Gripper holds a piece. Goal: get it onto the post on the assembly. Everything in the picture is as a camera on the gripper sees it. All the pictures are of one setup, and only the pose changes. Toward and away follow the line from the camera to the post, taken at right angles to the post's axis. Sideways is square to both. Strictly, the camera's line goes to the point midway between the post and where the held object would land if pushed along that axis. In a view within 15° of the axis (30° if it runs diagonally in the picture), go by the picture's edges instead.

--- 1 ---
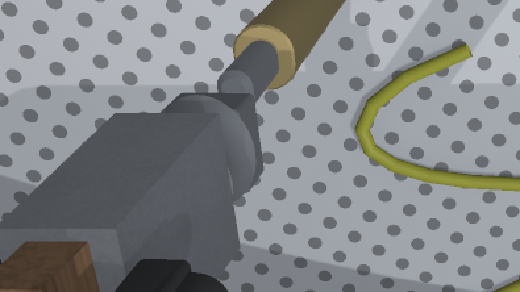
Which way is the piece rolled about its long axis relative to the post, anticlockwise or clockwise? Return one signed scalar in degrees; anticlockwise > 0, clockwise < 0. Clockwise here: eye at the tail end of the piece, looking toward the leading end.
0

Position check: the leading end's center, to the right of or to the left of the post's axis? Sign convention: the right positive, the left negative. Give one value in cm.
0.77

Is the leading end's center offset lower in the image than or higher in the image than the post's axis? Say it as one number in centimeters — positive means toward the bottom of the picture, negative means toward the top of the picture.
-0.39

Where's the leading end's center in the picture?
[222, 133]

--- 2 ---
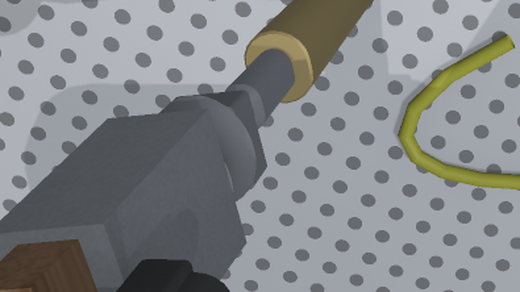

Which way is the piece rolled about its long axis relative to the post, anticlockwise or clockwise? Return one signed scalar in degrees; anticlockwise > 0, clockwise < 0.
0

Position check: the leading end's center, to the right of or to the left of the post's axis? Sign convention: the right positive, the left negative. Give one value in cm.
0.00

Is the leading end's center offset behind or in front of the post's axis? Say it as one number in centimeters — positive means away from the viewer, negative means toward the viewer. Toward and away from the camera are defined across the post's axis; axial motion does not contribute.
0.00

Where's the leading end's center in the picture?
[222, 133]

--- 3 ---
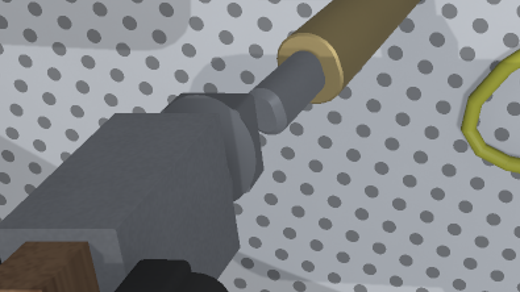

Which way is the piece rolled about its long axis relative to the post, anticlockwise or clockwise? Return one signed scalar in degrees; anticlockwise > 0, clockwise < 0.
-12

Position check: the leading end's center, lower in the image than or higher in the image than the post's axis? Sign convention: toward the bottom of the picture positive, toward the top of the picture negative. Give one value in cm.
-0.29

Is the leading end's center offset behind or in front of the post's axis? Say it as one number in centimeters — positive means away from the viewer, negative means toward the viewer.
0.08

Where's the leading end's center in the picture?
[222, 133]

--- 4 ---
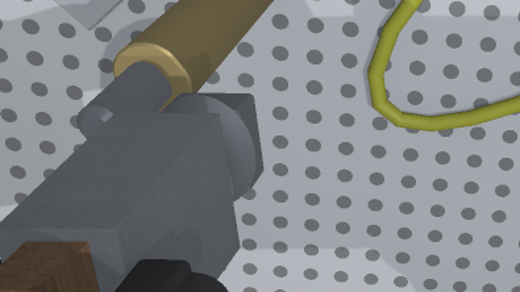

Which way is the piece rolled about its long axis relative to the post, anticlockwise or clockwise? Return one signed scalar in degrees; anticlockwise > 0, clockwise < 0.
-29

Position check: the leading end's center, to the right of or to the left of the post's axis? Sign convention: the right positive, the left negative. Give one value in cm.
1.81

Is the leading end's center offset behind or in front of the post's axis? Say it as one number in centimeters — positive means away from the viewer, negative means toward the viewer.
-1.82

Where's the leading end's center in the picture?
[222, 133]

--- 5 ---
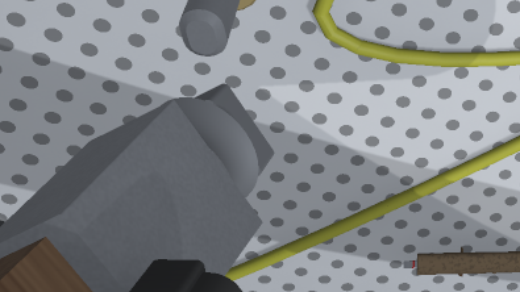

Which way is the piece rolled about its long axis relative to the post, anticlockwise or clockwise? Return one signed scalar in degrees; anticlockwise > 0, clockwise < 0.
27

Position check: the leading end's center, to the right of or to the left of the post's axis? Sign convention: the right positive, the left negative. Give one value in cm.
0.86

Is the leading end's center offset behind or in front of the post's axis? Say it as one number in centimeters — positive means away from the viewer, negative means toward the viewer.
1.28

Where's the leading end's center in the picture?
[221, 133]

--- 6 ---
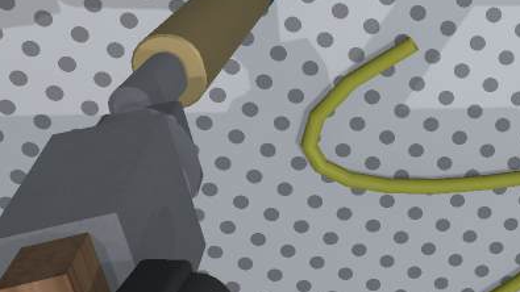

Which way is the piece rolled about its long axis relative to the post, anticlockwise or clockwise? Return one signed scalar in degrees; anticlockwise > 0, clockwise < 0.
1

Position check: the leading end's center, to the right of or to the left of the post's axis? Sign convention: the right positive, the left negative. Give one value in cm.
0.61

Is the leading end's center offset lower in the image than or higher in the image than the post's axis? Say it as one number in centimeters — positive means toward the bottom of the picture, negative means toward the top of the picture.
0.45

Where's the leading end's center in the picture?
[153, 147]
